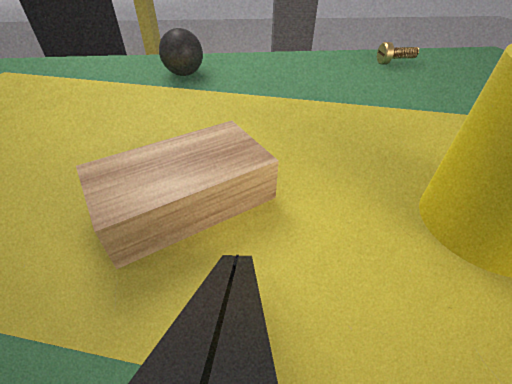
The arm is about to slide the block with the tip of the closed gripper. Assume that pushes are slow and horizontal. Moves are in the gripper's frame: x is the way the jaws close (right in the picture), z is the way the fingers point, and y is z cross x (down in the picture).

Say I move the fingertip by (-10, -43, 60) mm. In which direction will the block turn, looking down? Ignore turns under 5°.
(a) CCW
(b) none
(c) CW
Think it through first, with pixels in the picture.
The push goes from (237, 263) to (231, 176).
In the picture, it goes mostly up.
The center of mass is at (183, 183).
The push's line passes right of the center of mass.
Pushing up, right of the center of mass, turns it counterclockwise.
Answer: a
